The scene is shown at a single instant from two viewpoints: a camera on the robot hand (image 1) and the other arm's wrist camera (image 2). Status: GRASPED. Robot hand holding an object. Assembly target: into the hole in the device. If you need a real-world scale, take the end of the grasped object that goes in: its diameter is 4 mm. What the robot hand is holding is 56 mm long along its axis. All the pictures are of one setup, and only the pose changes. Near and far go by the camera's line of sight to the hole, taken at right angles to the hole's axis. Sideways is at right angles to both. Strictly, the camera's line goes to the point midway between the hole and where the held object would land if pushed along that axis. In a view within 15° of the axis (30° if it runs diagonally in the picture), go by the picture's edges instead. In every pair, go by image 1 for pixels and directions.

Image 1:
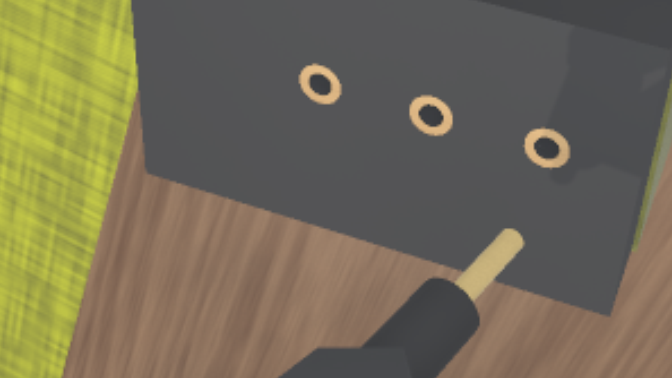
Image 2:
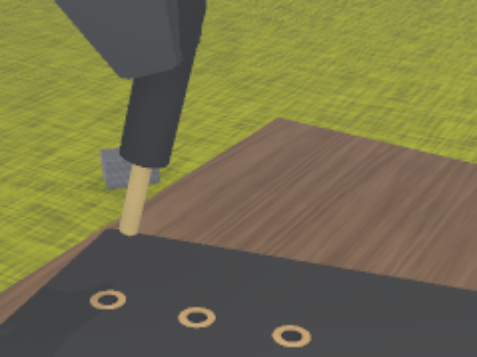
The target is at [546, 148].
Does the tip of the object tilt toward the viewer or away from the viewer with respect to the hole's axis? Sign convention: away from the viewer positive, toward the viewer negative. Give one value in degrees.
-6.0
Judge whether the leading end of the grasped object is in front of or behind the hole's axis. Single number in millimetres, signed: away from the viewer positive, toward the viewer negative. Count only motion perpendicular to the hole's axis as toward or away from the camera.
9.7

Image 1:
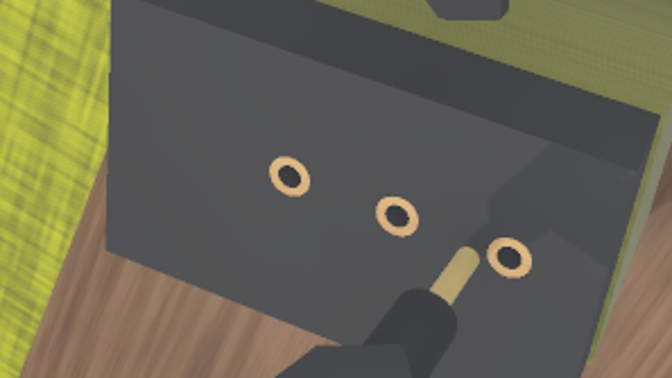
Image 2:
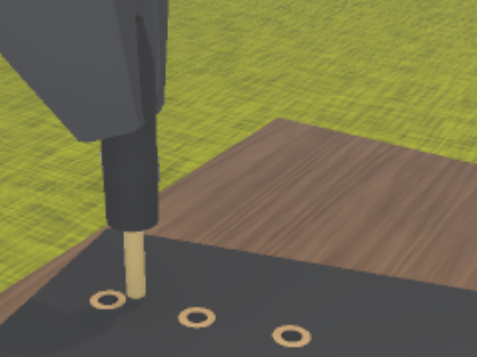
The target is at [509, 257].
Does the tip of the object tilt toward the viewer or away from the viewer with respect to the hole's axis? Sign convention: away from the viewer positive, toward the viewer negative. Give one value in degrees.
1.5
